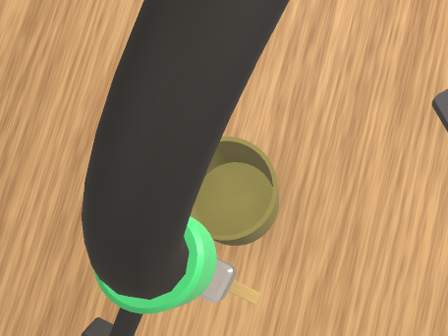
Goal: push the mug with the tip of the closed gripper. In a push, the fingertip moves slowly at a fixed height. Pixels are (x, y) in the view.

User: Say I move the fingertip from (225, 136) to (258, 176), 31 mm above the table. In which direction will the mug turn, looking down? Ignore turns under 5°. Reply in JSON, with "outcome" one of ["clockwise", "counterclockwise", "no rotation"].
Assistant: {"outcome": "clockwise"}
